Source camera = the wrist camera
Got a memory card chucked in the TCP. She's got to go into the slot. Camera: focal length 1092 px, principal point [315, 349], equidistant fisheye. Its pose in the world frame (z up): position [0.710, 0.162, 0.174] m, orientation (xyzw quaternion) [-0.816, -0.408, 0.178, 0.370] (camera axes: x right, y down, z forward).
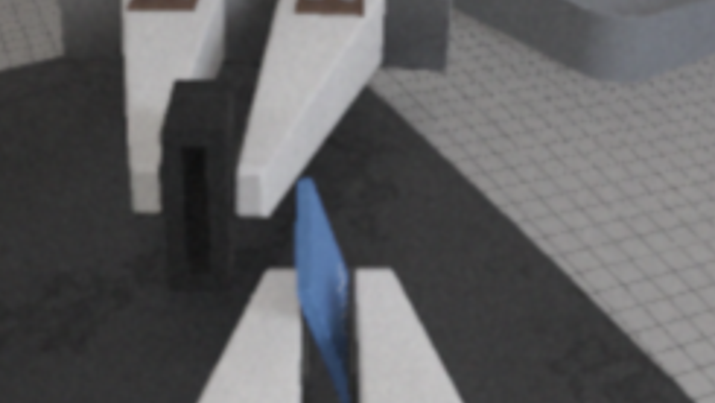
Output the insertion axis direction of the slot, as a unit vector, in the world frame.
[-0.80, 0.59, -0.09]
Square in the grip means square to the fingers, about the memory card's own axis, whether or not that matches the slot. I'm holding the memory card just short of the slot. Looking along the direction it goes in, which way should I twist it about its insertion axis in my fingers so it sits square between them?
Clockwise
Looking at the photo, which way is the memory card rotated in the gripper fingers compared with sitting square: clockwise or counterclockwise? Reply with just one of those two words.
counterclockwise
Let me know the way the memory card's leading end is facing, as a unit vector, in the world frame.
[-0.80, 0.60, -0.08]
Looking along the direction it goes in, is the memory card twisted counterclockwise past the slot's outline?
Yes.
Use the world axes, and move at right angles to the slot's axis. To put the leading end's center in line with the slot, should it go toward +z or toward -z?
-z
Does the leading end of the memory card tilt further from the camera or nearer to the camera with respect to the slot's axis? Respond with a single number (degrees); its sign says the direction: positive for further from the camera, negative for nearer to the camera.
-1
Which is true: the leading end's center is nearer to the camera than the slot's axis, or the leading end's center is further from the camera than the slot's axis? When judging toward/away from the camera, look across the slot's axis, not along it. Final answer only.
nearer
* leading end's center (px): [327, 239]
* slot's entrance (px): [195, 214]
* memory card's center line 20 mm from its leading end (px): [329, 309]
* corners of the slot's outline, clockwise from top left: [180, 147], [205, 147], [210, 276], [187, 276]
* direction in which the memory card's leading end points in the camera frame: [0.00, -0.60, 0.80]
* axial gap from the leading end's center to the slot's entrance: 14.2 mm
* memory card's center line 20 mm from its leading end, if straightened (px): [330, 308]
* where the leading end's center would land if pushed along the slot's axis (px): [325, 198]
